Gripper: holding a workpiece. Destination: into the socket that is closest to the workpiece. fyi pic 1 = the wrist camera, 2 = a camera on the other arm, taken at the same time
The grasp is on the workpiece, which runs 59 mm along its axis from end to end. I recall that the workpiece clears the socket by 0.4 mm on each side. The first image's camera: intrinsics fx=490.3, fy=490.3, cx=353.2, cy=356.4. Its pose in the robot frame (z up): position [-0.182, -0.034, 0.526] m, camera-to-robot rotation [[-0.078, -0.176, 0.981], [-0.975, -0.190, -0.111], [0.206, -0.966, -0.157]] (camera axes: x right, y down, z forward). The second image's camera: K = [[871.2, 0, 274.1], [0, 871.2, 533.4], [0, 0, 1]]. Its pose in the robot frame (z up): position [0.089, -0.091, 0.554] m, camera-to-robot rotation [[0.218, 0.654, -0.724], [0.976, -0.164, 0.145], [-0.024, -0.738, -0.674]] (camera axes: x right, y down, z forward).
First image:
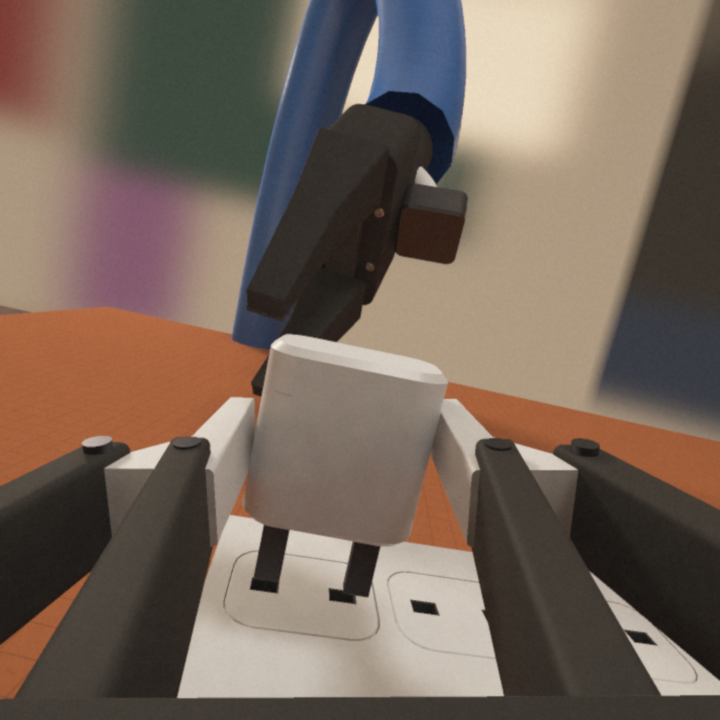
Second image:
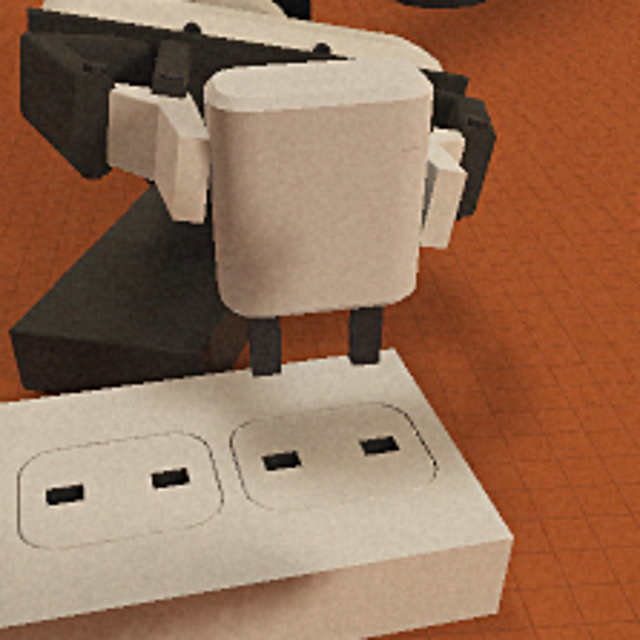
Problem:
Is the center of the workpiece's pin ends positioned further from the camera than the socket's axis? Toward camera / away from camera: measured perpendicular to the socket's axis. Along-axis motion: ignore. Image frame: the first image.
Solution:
no

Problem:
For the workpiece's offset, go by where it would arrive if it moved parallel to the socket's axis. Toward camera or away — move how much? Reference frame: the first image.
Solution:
15.0 mm away from the camera.

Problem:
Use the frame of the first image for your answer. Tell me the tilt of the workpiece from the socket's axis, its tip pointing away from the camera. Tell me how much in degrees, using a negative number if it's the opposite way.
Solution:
0

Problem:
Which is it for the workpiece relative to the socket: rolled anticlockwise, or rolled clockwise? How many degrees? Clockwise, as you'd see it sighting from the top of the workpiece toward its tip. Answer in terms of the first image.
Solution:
clockwise, 3°

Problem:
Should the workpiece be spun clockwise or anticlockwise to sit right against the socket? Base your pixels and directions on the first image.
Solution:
anticlockwise
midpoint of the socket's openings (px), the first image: [304, 590]
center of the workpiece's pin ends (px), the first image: [311, 584]
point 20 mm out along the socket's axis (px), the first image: [317, 525]
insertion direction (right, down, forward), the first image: [-0.21, 0.97, 0.16]
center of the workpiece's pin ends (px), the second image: [315, 366]
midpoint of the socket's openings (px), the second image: [330, 453]
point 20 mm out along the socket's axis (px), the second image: [332, 374]
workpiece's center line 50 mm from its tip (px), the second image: [317, 128]
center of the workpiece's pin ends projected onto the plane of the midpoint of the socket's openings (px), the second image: [314, 414]
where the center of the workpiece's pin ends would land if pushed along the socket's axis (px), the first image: [301, 629]
